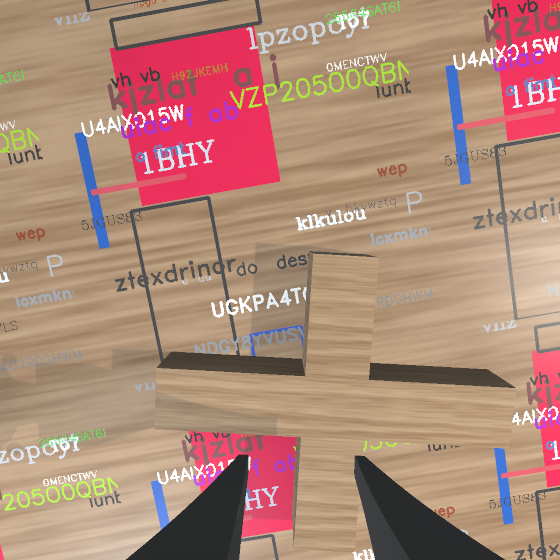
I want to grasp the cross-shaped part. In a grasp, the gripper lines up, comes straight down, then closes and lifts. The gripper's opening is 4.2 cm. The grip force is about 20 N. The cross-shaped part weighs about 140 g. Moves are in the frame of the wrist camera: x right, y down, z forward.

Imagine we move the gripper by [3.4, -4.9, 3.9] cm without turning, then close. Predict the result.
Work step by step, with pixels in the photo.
Open fingertips: [324, 329] and [410, 330]
Their height above the table: 1.7 cm
Way in: a finger hits the cross-shaped part at [326, 342].
Answer: A finger hits the cross-shaped part on the way in.

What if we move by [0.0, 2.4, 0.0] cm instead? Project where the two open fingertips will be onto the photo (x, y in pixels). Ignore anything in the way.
[248, 524] and [354, 525]
